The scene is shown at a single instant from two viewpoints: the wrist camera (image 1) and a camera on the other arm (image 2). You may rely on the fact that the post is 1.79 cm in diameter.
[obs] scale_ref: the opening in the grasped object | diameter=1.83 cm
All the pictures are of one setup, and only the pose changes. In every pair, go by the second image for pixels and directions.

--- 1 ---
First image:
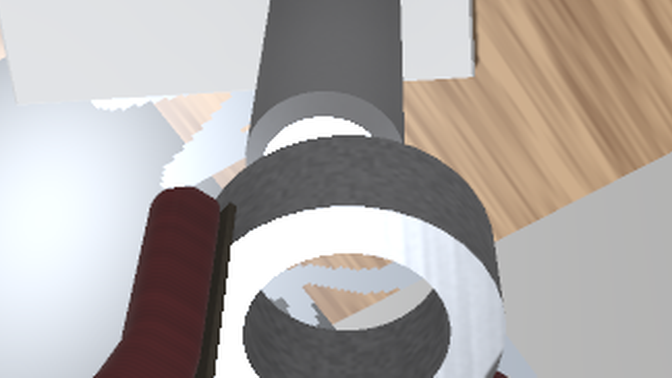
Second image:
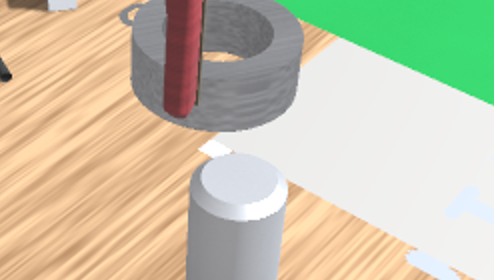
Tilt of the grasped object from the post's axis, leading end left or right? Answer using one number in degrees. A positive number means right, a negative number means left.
-1.1

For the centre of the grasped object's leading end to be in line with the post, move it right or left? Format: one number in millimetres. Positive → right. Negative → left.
5.6

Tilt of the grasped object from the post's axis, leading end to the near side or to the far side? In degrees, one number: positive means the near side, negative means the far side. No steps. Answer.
1.6

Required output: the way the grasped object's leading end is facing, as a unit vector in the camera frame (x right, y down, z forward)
[-0.06, 0.78, 0.62]

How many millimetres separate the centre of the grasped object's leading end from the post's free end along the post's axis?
20.4 mm

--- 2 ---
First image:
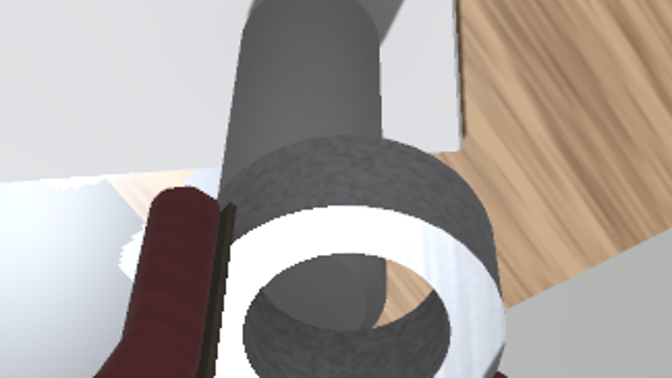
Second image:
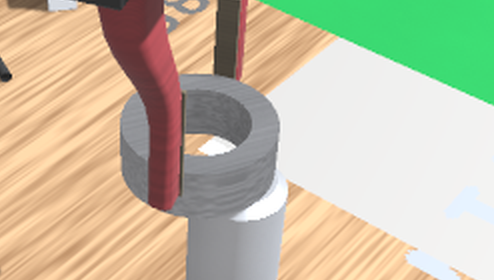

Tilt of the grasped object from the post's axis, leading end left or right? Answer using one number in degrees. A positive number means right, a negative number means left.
0.1

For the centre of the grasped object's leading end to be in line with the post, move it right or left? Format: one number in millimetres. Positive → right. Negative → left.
7.6

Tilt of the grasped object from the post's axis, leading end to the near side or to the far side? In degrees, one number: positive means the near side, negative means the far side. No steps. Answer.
-0.2

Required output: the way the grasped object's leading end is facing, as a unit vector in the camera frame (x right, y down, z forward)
[-0.04, 0.77, 0.64]

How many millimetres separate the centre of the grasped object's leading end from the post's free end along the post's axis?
0.2 mm

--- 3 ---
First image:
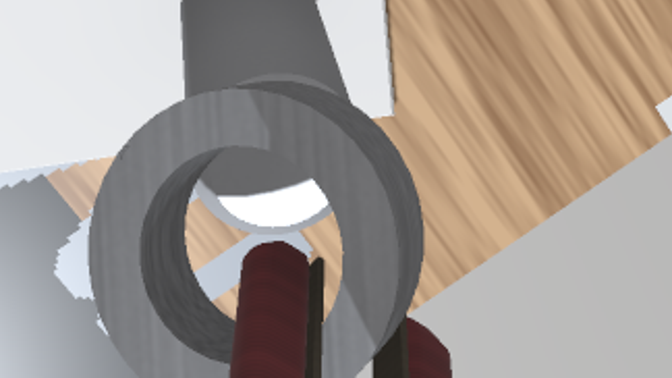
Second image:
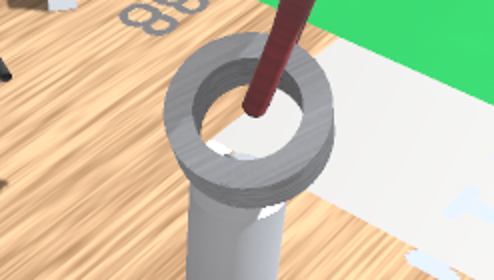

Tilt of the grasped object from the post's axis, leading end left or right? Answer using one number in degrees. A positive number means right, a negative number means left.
7.4

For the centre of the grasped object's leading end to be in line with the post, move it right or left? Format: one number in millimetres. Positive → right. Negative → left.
-1.8

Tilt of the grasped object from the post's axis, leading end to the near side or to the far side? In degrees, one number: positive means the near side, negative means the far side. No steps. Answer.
-28.6

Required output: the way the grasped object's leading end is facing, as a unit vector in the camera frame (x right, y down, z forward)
[0.14, 0.38, 0.92]

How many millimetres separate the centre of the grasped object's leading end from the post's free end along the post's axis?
11.2 mm
